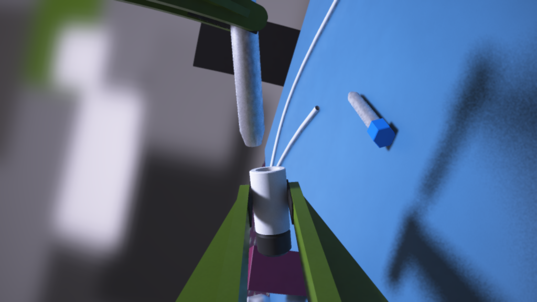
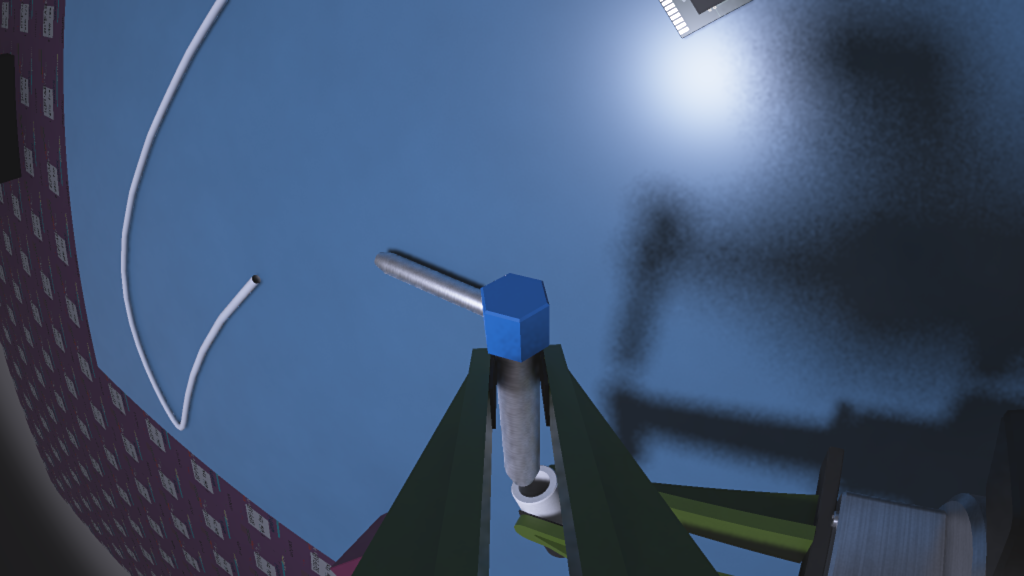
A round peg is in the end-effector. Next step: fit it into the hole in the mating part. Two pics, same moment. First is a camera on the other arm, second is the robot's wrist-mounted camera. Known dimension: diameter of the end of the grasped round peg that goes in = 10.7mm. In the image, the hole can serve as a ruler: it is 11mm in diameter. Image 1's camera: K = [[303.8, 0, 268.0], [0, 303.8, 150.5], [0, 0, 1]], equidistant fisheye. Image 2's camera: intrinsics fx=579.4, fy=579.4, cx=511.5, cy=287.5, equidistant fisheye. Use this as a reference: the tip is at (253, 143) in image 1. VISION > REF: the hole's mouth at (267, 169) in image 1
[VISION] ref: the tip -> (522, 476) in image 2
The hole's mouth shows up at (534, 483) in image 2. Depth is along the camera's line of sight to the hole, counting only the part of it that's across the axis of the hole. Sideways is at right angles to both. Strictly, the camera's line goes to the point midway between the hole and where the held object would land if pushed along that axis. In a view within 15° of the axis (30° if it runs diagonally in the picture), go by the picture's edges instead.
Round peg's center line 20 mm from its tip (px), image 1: (249, 99)
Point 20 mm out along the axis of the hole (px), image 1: (263, 124)
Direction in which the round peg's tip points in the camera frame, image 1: [0.06, 0.91, 0.41]
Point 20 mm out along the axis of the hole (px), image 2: (514, 447)
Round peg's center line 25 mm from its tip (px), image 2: (520, 431)
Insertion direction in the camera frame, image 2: [0.33, 0.79, 0.52]
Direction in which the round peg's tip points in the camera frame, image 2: [0.04, 0.75, 0.66]
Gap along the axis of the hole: 12.2 mm
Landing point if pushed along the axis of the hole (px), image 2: (534, 497)
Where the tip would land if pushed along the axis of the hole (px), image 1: (256, 171)
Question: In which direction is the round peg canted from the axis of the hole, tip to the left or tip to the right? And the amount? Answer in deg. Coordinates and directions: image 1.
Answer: 1° left
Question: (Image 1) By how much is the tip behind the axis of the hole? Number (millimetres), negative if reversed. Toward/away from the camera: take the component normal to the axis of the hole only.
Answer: -2.8
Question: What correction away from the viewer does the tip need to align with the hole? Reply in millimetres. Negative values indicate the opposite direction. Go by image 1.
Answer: 2.8
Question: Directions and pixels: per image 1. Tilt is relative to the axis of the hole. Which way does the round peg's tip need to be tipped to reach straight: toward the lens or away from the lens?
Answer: Toward the lens, by 19°.
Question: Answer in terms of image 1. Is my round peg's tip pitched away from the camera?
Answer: Yes.
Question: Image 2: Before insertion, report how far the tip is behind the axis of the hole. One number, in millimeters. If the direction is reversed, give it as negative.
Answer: -5.5
